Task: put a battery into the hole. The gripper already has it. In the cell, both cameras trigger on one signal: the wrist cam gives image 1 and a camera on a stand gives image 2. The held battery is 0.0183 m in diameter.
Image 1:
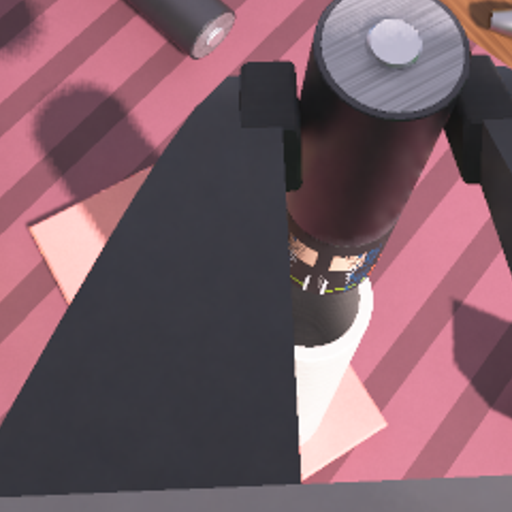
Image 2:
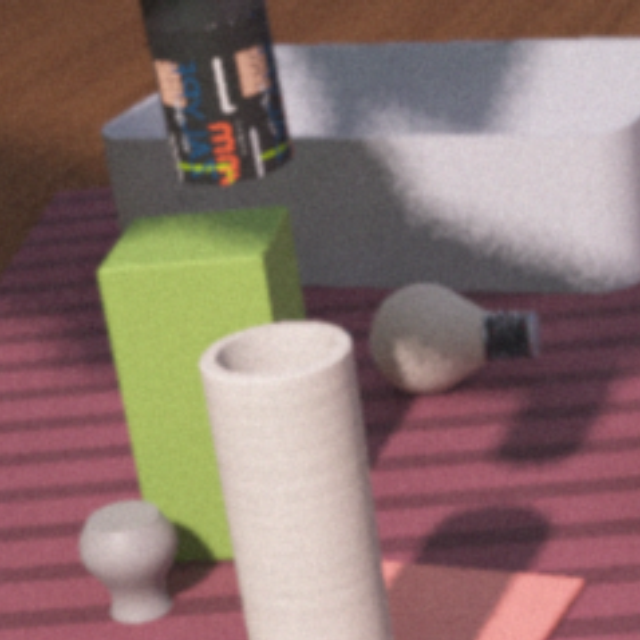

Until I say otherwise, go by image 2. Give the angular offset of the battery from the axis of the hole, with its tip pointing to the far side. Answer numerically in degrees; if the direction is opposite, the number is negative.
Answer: 1
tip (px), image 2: (235, 165)
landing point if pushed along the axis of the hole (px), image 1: (305, 302)
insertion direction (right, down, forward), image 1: [-0.10, 0.54, 0.84]
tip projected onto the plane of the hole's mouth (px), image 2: (265, 351)
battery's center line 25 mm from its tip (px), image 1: (345, 182)

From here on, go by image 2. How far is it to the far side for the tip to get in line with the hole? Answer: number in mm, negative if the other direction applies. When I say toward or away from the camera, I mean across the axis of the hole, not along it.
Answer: 0.1
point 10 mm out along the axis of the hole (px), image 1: (314, 276)
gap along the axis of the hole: 30.5 mm
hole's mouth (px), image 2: (275, 349)
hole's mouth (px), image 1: (308, 295)

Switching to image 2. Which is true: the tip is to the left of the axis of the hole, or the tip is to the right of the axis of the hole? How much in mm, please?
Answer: 1.5 mm left

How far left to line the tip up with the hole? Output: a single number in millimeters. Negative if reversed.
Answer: -1.5
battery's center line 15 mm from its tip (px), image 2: (215, 68)
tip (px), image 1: (324, 240)
